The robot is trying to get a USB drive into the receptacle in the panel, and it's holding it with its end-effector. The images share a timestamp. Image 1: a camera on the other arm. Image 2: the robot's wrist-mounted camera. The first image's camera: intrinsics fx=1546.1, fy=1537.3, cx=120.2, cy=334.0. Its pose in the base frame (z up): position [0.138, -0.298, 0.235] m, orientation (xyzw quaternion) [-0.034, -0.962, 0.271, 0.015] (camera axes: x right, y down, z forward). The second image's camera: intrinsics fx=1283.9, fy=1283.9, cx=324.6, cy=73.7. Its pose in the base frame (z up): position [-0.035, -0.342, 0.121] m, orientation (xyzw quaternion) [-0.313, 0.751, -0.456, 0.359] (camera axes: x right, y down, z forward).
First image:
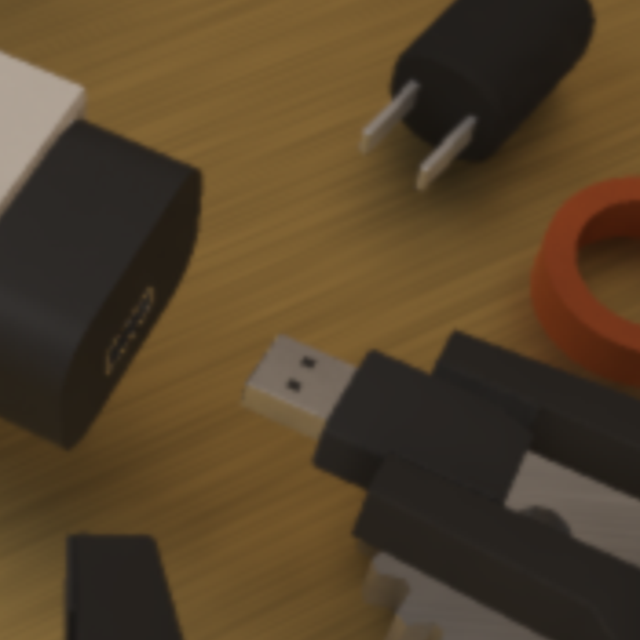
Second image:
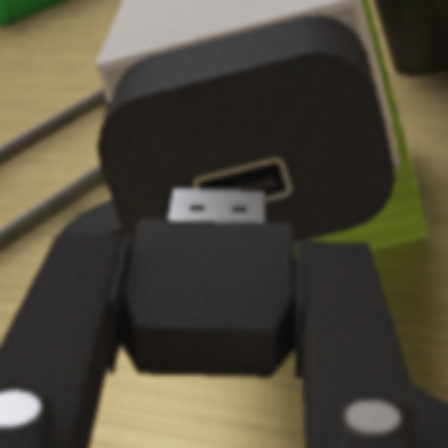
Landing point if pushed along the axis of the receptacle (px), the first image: [127, 307]
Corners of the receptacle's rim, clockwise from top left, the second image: [196, 181], [279, 160], [288, 191], [206, 212]
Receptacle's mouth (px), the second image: [242, 186]
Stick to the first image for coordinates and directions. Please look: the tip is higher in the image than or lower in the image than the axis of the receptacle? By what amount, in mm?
3 mm higher
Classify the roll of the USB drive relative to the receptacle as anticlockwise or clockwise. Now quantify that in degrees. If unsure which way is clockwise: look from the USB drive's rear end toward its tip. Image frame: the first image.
17.7° clockwise
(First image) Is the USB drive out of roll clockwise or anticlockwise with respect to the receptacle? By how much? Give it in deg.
17.7° clockwise
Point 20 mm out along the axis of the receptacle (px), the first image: [254, 389]
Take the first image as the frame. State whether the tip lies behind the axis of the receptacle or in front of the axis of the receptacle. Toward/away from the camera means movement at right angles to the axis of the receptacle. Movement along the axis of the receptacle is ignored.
In front
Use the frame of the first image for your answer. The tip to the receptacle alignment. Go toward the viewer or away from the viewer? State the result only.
Away
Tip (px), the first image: [259, 368]
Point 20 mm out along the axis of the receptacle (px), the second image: [237, 248]
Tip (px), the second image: [219, 205]
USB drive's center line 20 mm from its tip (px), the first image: [395, 429]
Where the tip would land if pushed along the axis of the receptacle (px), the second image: [226, 146]
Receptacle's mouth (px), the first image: [128, 330]
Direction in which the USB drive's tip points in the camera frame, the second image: [-0.04, -0.33, 0.94]
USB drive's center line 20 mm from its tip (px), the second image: [212, 277]
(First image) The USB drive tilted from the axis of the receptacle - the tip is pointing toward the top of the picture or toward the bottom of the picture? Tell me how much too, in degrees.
0.5° down
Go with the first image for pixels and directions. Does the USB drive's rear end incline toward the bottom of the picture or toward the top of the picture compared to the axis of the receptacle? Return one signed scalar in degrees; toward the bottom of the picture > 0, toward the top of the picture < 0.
-0.5
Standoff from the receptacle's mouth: 20 mm
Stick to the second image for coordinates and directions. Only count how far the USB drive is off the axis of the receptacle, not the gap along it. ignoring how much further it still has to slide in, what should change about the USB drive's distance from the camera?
make it farther
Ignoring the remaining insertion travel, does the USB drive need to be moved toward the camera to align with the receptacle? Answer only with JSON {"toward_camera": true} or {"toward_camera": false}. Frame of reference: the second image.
{"toward_camera": false}
